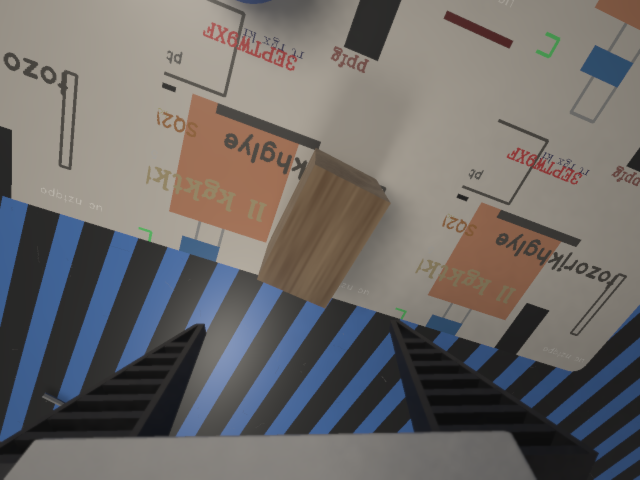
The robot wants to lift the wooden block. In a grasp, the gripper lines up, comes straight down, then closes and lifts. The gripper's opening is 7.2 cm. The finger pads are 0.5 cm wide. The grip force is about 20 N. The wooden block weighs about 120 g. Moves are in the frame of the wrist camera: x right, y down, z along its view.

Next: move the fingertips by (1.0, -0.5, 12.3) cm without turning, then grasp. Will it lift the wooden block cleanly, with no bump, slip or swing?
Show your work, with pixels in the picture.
Open fingertips: (273, 280) and (370, 278)
Their height above the table: 1.6 cm
Way in: clear.
The fingers overlap it by 3.7 cm from their tips.
They meet a corner or a slope.
That's too steep for friction to hold.
Answer: No.
